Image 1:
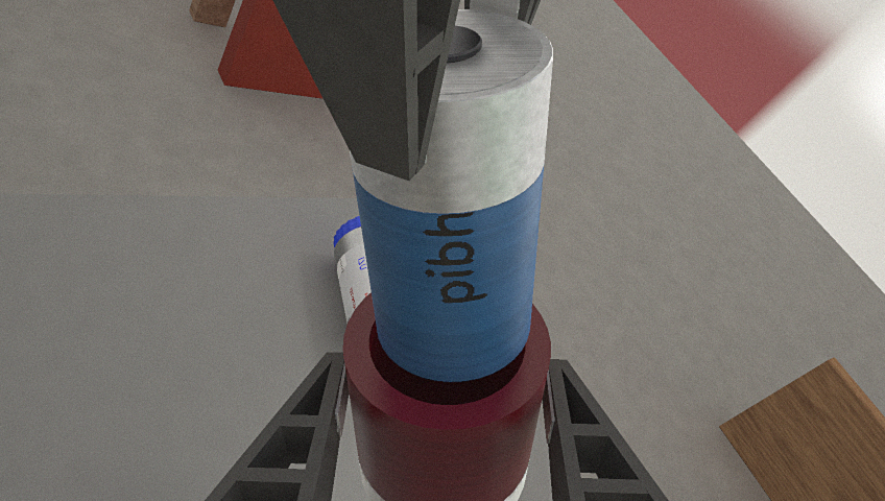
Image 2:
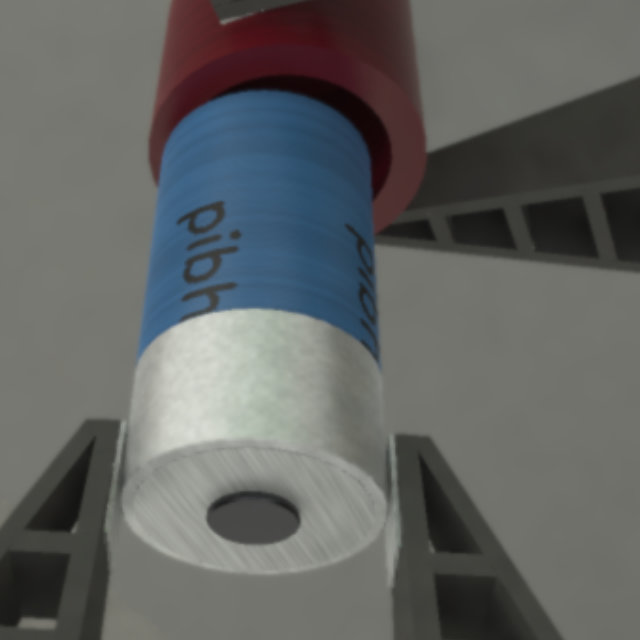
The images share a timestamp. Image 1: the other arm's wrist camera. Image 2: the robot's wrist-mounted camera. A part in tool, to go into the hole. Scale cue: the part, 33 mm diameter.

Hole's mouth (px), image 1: [447, 338]
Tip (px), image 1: [453, 320]
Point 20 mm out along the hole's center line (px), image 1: [449, 271]
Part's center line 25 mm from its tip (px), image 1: [450, 231]
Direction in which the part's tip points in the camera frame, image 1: [0.03, 0.75, 0.66]
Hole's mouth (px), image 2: [286, 159]
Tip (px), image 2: [265, 169]
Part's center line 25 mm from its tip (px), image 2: [261, 289]
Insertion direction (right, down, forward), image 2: [0.05, -0.70, 0.72]
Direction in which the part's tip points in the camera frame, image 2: [0.05, -0.73, 0.68]
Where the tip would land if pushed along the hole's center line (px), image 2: [266, 159]
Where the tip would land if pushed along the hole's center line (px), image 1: [453, 328]
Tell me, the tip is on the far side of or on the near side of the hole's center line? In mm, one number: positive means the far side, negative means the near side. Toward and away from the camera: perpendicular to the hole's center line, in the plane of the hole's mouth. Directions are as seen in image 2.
0
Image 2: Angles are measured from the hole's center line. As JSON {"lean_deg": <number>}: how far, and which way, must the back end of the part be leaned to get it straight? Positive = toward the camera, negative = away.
{"lean_deg": 3}
